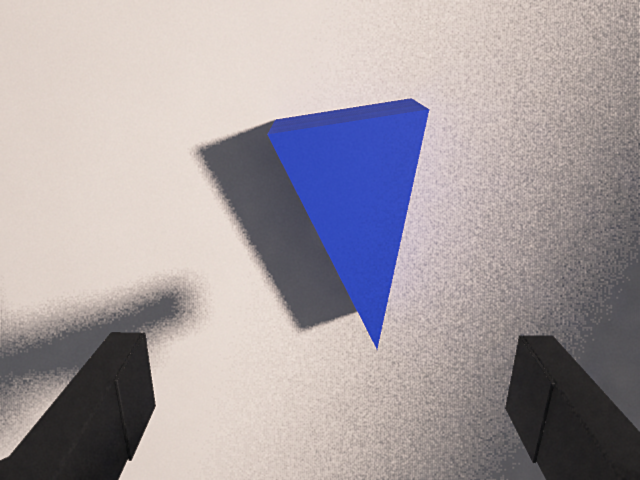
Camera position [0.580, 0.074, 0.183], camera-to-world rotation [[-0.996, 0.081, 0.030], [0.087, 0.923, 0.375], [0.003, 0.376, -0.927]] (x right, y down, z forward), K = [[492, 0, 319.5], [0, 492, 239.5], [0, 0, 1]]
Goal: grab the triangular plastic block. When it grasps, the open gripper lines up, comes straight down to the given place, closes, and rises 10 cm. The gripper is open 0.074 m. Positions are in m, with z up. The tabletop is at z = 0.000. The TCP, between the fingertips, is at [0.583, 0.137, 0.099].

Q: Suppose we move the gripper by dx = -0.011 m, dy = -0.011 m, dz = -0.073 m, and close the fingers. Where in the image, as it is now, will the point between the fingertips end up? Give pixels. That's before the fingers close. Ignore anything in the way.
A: [355, 207]

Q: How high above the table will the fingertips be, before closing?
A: 0.026 m

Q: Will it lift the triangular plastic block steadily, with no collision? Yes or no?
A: Yes
